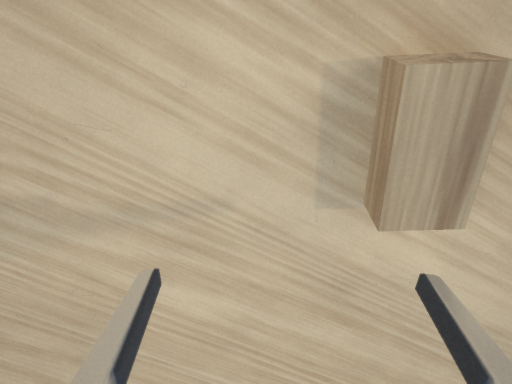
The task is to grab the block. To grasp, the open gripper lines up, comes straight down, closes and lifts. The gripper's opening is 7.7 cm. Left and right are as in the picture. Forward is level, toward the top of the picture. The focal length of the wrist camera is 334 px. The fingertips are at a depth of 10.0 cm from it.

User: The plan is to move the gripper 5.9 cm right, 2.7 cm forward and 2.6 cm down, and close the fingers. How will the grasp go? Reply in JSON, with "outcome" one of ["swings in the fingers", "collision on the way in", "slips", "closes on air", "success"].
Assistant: {"outcome": "closes on air"}
